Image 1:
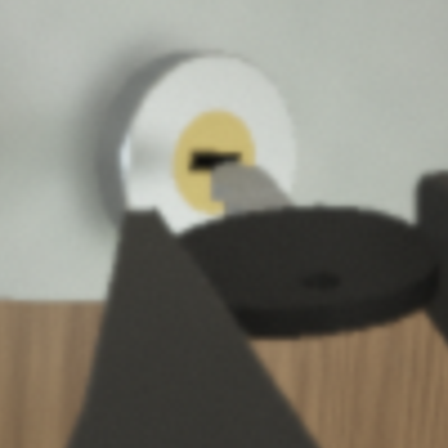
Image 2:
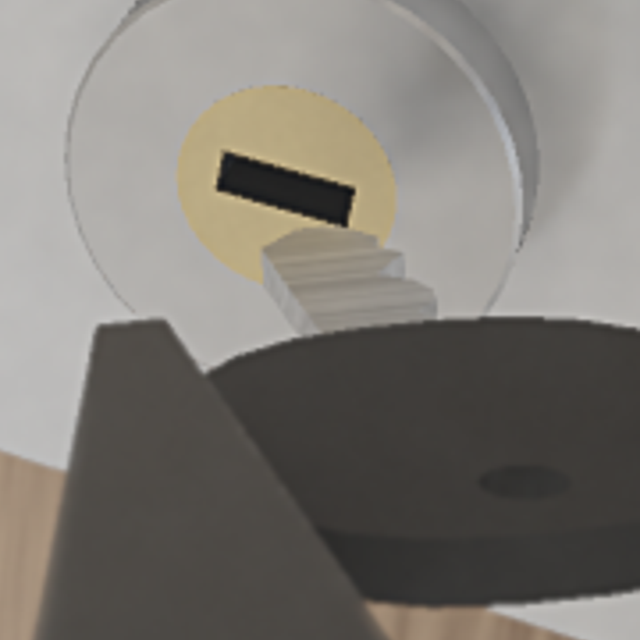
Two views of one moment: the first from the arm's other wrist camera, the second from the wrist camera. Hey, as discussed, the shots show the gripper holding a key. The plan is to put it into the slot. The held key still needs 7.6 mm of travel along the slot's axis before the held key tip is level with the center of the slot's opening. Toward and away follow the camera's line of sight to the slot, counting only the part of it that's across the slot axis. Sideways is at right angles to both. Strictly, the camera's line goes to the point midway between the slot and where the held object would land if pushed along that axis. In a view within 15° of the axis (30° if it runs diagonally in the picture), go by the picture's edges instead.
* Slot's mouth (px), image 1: x=215, y=162
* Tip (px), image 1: x=228, y=172
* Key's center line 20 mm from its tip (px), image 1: x=267, y=224
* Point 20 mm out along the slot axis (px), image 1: x=315, y=177
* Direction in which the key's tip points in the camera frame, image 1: [-0.03, -0.20, 0.98]
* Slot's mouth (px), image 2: x=285, y=188
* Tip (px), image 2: x=317, y=245
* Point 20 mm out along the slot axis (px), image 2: x=202, y=331
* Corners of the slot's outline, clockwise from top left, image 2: x=223, y=149, x=356, y=187, x=347, y=228, x=215, y=190
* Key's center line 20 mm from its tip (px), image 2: x=403, y=356
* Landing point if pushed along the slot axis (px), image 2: x=344, y=193
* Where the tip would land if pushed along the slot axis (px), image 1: x=192, y=166

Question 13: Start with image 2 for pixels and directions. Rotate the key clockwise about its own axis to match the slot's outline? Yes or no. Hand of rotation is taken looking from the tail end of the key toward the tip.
Yes

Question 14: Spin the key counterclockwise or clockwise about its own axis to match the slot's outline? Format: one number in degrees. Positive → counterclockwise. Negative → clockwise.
-14

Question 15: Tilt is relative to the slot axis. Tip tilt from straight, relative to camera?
19° away from the camera.

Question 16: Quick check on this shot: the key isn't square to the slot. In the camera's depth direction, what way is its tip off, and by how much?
Away from the camera, 19°

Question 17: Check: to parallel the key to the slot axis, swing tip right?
Yes

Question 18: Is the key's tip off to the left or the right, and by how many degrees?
The left, 19°

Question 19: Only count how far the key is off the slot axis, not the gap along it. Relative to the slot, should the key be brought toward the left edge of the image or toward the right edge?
It should be brought toward the left edge.

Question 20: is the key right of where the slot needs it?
yes

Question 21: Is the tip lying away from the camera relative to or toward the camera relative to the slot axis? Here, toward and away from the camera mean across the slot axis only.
Toward

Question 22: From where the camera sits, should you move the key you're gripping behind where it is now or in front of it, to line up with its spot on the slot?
Behind

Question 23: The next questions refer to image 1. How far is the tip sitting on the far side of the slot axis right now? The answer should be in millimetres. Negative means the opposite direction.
-4

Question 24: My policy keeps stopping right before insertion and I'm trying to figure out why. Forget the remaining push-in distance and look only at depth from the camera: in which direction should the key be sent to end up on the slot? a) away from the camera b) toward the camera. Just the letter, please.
a
